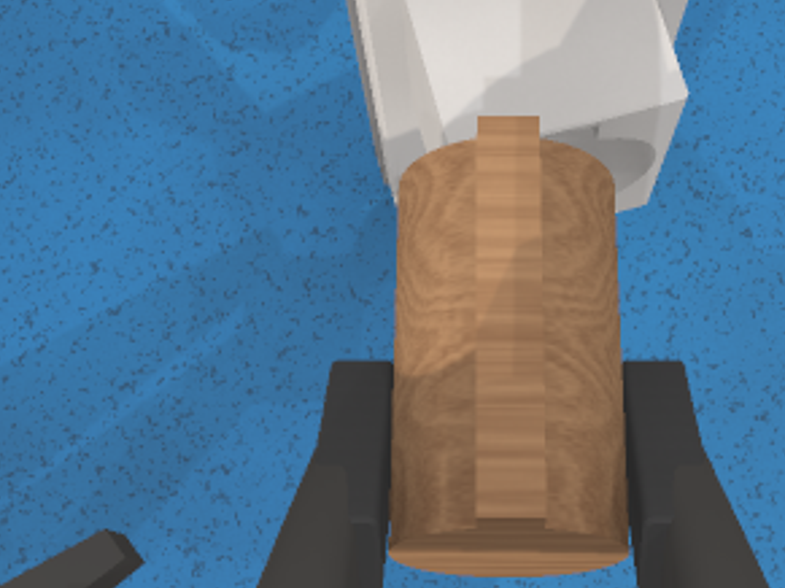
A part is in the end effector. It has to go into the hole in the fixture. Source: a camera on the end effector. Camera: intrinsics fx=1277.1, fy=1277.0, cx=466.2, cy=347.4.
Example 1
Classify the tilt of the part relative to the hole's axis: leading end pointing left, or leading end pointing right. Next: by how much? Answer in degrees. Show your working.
Leading end at [506, 191]
30 mm back along its center line: [507, 415]
If it were straight, that would be at [573, 414]
The difference has a component of 61.7 px left
At about 8.3 px/mm, that's 61.7 / 8.3 = 7.4 mm
Its tail end leans asin(7.4 / 30) = 14° that way, so its leading end points right
=> 14° right
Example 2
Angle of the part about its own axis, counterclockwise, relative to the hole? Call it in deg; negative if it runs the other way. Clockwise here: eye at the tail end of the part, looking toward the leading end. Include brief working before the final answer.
Across its leading end, its midline runs from [399, 191] to [613, 191]
Matched to the hole, that would run from [399, 192] to [613, 190]
So it's rolled about 0°
=> 0
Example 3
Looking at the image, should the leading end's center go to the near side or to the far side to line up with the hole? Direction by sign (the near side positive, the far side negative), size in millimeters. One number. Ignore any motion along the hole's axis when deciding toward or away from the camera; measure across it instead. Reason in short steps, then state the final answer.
Leading end at [506, 191], hole at [561, 184]
Gap along the axis ≈ 5.4 mm
Pushed straight in, it lands at [494, 152]
Its miss has a component of 50.2 px to the near side
Scale that way ≈ 2.55 px/mm
Offset = 50.2 / 2.55 = 19.7 mm
=> -19.7
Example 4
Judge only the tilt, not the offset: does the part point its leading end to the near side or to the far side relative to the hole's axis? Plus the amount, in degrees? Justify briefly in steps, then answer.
If it were straight, the part would be seen about 71° from end-on
It's seen about 62° from end-on
Its tail end leans 71 - 62 = 9° to the near side, so its leading end points to the far side
=> 9° to the far side
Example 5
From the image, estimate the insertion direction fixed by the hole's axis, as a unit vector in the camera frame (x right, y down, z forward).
[-0.27, -0.94, 0.23]
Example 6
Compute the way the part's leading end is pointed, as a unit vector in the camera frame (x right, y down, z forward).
[0.01, -0.93, 0.36]
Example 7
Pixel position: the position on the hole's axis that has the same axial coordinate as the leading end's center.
[572, 219]
